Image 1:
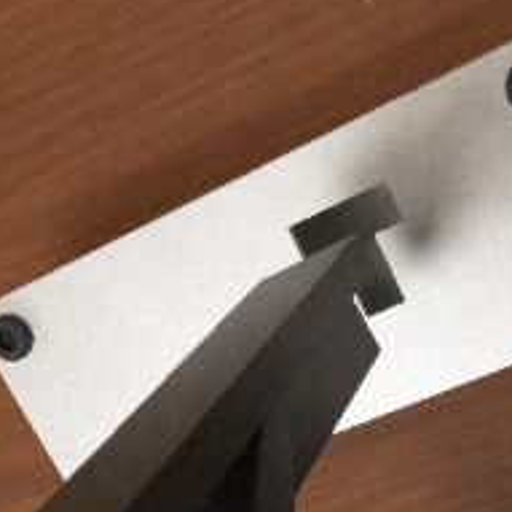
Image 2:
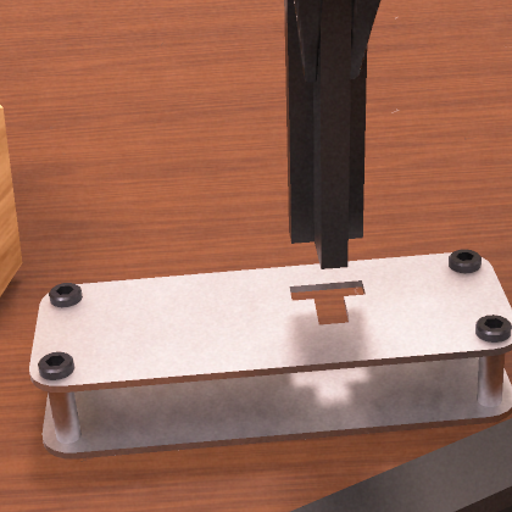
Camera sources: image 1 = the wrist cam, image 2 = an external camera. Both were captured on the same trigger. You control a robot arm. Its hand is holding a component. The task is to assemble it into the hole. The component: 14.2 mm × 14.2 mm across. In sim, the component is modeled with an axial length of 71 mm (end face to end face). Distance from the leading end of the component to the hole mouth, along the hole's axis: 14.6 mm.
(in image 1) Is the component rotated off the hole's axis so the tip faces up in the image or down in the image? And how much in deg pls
2° up

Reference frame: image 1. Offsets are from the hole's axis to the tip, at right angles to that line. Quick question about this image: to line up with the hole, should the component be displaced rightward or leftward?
It should be displaced leftward.

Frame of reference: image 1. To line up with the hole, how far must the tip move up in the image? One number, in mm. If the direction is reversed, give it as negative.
2

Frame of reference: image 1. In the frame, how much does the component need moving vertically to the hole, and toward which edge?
2 mm, toward the top edge
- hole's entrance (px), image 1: (361, 258)
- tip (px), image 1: (336, 308)
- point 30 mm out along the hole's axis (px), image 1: (285, 327)
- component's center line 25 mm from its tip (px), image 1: (276, 389)
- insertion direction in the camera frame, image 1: [0.24, -0.43, 0.87]
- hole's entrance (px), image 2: (330, 303)
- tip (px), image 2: (329, 248)
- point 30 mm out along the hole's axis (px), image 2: (326, 171)
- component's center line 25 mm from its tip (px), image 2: (329, 134)
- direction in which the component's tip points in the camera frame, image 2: [0.04, 0.81, 0.58]
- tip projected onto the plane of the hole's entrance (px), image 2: (330, 309)
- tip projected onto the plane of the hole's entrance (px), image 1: (369, 276)

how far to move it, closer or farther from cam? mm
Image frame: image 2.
farther, 3 mm

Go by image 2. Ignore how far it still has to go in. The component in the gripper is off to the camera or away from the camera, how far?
To the camera, 3 mm.

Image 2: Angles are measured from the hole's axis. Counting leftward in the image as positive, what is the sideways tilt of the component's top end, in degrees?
-2°
